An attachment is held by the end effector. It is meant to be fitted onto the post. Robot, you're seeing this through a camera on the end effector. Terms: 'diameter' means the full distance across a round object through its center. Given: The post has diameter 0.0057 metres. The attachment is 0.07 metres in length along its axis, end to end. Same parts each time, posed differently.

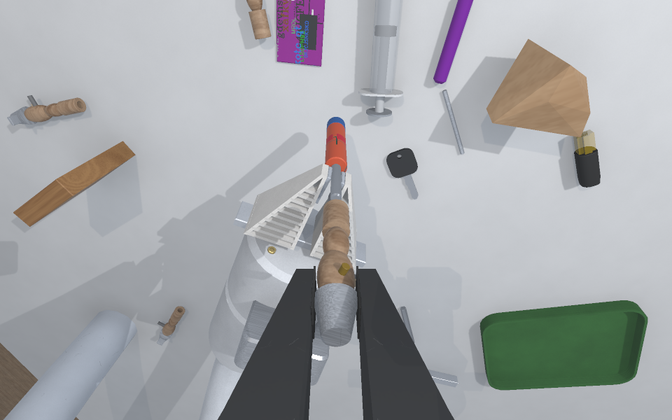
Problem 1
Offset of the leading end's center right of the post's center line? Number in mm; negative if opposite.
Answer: 0.0
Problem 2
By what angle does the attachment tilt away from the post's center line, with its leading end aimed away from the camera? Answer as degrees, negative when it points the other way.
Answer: 0
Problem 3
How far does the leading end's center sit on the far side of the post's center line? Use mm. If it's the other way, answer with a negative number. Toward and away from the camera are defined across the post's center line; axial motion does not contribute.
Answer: 0.0
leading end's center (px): [336, 209]

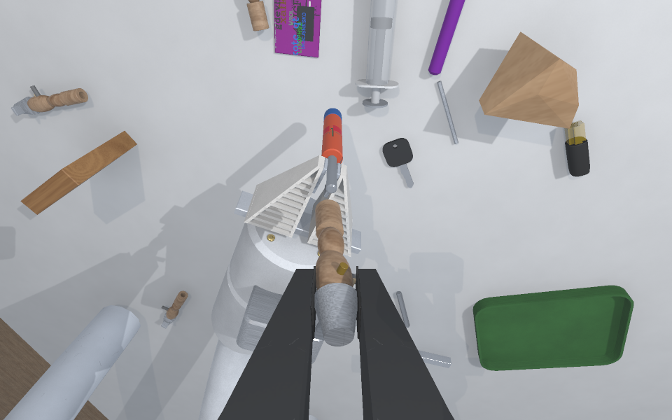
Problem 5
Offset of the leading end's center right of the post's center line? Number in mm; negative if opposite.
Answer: -1.6
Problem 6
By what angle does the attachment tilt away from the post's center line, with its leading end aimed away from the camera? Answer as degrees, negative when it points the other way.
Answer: 3
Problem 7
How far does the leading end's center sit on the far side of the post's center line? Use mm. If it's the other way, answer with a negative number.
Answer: -1.5
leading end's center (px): [327, 209]

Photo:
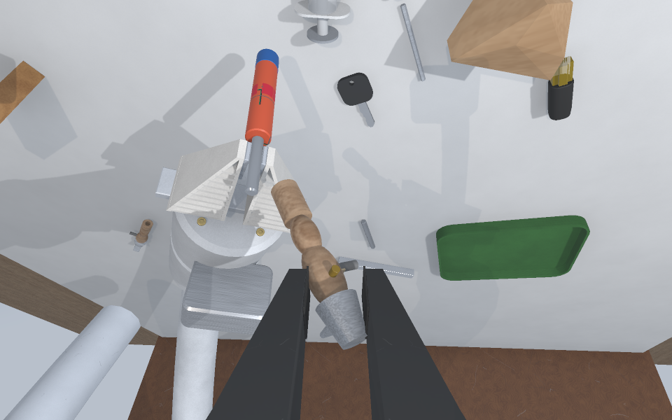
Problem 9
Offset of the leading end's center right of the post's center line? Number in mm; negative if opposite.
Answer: 13.9
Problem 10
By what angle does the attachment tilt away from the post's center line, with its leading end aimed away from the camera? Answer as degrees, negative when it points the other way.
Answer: 7
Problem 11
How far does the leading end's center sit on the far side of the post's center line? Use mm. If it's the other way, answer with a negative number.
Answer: -8.9
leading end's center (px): [284, 188]

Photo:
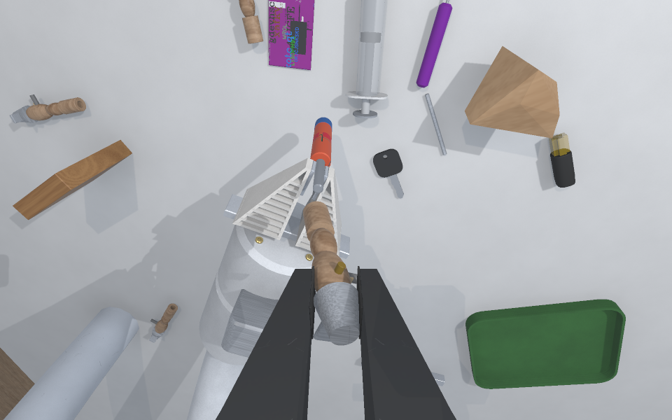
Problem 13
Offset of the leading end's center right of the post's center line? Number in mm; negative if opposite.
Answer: -0.2
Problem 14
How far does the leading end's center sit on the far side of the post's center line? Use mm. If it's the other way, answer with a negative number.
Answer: -1.2
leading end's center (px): [315, 211]
